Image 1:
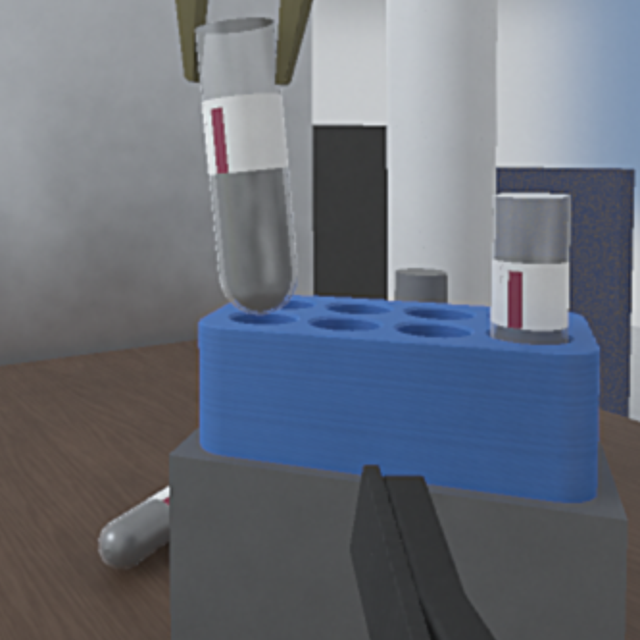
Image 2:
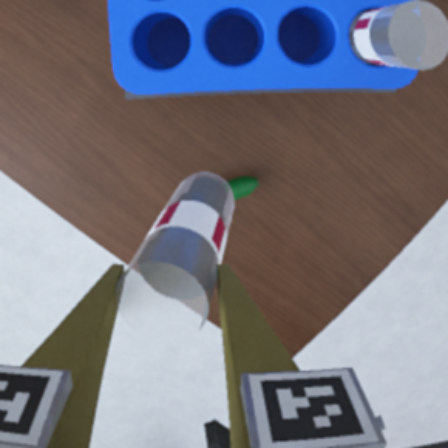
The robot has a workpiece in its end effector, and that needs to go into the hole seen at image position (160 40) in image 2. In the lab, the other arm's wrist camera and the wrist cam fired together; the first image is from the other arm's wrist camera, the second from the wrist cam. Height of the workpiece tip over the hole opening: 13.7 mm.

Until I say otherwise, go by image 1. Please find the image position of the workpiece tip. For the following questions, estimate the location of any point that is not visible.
(262, 313)
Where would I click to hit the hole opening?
(263, 317)
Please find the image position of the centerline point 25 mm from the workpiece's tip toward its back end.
(253, 225)
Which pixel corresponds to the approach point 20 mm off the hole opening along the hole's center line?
(263, 261)
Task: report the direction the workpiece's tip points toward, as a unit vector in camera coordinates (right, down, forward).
[0.10, 0.99, 0.03]
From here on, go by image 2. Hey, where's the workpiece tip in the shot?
(208, 193)
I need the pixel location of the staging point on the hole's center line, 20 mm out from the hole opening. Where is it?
(152, 40)
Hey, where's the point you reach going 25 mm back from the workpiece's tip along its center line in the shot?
(198, 216)
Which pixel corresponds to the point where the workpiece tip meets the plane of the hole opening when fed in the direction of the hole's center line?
(209, 183)
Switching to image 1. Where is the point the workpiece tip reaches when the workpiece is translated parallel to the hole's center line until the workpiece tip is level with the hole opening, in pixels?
(262, 361)
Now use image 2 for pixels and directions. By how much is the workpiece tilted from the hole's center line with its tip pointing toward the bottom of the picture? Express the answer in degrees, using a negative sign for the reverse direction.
-1
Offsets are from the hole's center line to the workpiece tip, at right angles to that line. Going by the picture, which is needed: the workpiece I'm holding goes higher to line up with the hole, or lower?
higher
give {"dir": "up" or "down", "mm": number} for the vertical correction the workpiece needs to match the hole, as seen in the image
{"dir": "up", "mm": 58.6}
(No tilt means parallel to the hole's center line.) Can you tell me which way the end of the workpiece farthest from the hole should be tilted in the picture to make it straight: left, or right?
Right
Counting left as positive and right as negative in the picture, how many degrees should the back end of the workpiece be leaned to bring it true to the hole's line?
-5°
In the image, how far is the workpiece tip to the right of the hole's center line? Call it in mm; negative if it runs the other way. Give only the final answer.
+19.8
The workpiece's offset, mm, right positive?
19.8 mm
